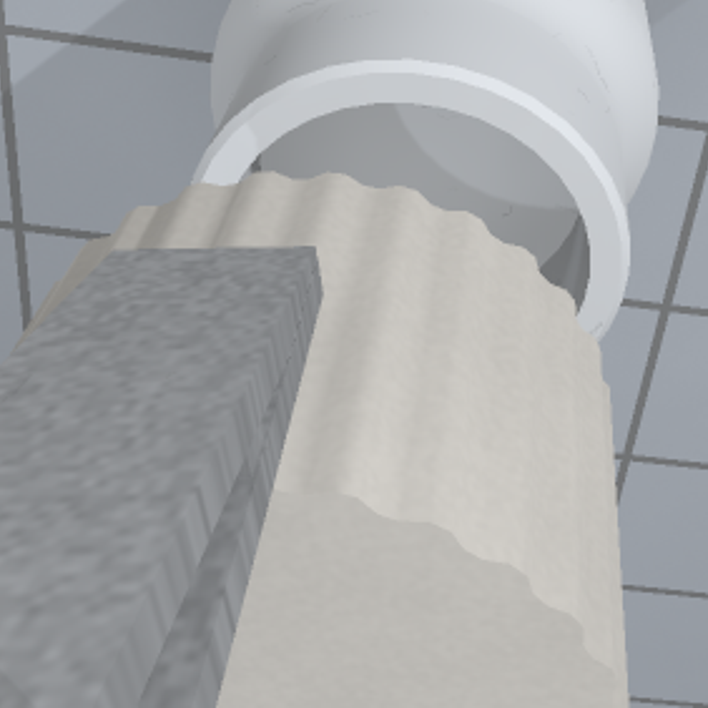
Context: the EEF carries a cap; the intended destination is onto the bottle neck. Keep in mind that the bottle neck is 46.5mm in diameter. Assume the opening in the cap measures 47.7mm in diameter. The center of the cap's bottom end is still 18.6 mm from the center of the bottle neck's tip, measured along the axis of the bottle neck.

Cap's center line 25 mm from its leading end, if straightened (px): x=263, y=664
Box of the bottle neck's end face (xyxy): [190, 74, 620, 420]
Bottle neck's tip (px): x=407, y=263
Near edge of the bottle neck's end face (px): x=450, y=79

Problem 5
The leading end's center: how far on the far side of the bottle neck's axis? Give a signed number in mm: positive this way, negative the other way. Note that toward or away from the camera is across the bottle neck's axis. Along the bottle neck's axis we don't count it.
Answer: 4.1

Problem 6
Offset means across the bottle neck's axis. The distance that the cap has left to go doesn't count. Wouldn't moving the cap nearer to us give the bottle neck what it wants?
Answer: Yes
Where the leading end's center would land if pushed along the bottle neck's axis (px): x=356, y=285

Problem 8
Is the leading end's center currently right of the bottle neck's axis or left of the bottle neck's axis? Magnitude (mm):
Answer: Left, 4.7 mm

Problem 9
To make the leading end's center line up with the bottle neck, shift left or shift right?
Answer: Right
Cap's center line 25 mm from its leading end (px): x=263, y=664
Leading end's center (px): x=325, y=412
